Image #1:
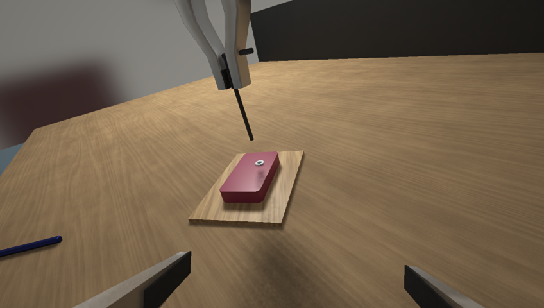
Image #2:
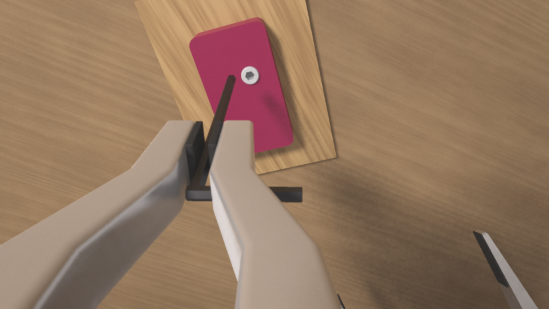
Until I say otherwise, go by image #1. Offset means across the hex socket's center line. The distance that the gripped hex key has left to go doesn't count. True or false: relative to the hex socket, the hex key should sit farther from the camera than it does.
False

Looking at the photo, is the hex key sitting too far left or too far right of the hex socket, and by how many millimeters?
Too far left, 1.7 mm

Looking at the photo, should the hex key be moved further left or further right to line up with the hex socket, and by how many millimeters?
Further right, 1.7 mm

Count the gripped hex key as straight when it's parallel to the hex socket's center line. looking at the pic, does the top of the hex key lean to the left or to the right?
left

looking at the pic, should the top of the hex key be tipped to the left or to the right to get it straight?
right

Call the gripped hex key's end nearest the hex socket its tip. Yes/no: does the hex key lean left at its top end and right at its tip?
yes

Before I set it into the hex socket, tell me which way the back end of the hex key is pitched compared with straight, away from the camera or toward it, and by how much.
Toward the camera by 2°

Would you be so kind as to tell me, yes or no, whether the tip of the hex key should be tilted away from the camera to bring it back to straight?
No
